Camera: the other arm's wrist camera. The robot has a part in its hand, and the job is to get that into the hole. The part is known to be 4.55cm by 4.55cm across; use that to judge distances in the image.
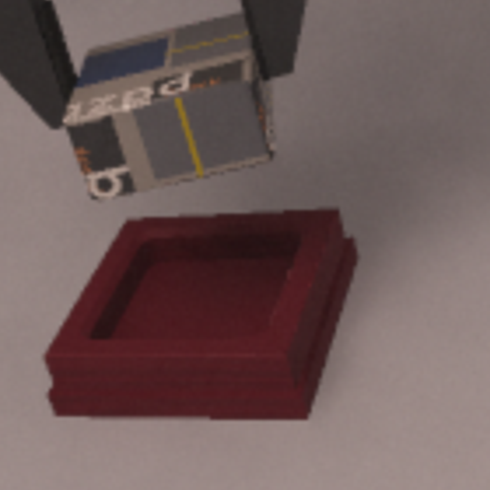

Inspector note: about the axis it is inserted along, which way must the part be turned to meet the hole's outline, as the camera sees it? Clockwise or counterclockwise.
clockwise

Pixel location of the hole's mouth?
(196, 278)

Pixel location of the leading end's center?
(186, 140)

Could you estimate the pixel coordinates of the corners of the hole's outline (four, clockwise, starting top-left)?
(142, 232), (303, 225), (260, 333), (82, 335)

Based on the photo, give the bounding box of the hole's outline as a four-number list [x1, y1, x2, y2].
[82, 225, 303, 335]

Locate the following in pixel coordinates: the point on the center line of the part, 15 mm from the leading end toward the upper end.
(170, 87)

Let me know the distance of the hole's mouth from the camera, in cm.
31.8 cm

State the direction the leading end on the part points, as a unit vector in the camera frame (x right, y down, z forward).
[0.18, 0.87, 0.45]

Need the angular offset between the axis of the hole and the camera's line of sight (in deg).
58

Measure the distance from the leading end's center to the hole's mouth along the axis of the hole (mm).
38.8

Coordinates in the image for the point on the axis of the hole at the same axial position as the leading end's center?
(159, 150)

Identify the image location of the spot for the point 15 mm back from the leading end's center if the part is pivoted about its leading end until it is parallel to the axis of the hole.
(172, 87)

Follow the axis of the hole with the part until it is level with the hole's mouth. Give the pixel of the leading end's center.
(221, 268)
